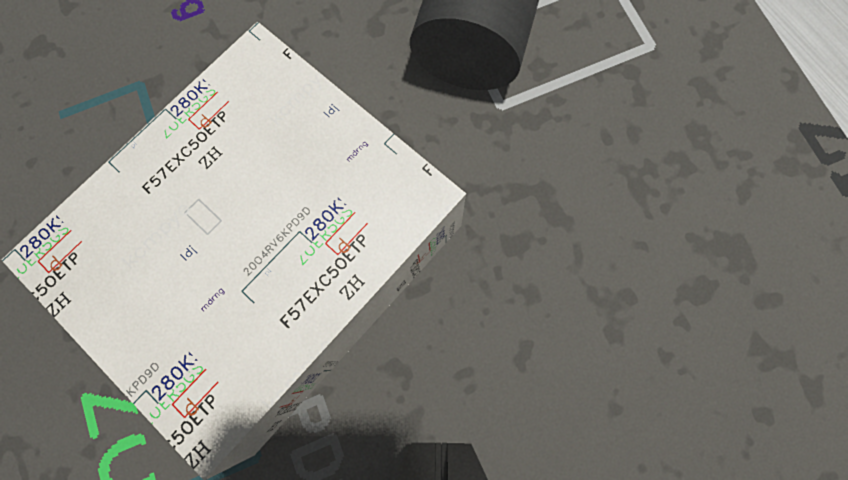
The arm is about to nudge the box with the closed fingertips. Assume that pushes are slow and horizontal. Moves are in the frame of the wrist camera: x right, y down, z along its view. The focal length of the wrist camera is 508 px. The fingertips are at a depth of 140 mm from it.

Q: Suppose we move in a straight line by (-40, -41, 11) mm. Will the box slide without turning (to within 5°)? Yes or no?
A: Yes

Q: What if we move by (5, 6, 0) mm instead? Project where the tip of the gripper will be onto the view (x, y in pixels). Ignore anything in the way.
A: (458, 473)

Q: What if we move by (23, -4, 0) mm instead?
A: (523, 433)

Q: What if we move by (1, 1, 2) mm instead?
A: (445, 450)
